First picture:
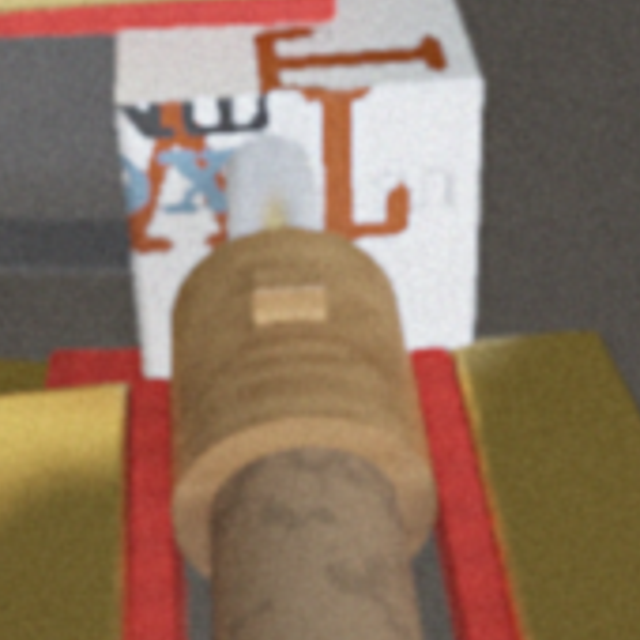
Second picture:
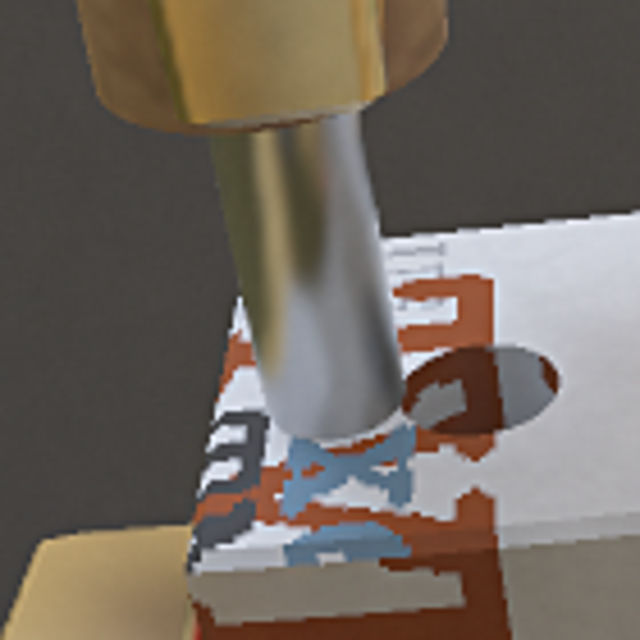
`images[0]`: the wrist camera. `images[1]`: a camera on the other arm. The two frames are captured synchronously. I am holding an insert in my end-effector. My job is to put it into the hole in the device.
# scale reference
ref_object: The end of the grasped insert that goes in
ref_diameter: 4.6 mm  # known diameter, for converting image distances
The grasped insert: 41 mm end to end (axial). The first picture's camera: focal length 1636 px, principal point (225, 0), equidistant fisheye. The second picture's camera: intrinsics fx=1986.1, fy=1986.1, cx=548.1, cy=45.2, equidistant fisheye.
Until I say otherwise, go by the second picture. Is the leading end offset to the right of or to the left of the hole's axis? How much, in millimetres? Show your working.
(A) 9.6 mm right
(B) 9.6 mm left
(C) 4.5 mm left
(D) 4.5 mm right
Leading end at (336, 400), hole at (479, 388)
Gap along the axis ≈ 0.2 mm
Pushed straight in, it lands at (337, 404)
Its miss has a component of 142.4 px to the left
Scale that way ≈ 31.43 px/mm
Offset = 142.4 / 31.43 = 4.5 mm
=> C
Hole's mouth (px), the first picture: (276, 238)
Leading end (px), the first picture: (269, 169)
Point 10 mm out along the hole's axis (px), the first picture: (290, 360)
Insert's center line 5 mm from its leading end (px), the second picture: (310, 267)
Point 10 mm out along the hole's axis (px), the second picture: (438, 107)
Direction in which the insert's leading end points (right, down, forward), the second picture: [0.11, 0.90, 0.42]
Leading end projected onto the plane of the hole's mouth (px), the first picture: (269, 167)
